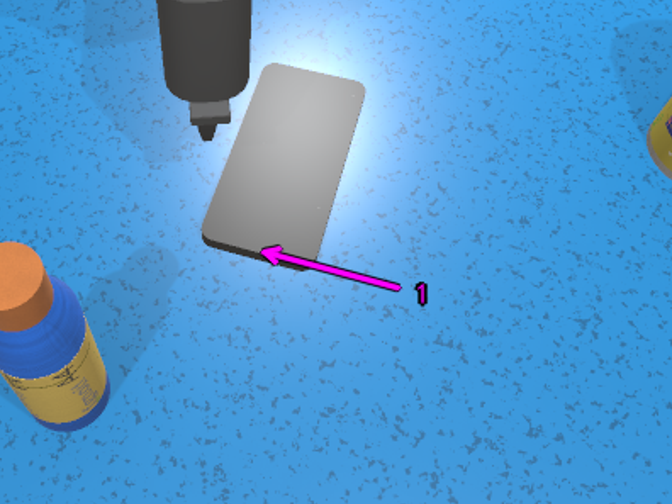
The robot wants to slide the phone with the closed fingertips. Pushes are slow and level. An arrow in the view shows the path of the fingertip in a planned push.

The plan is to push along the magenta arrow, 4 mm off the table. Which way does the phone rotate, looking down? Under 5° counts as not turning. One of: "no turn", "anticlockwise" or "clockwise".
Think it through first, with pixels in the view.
The push goes from (397, 287) to (264, 252).
In the view, it goes mostly left.
The center of mass is at (287, 159).
The push's line passes below the center of mass.
Pushing left, below the center of mass, turns it clockwise.
Answer: clockwise
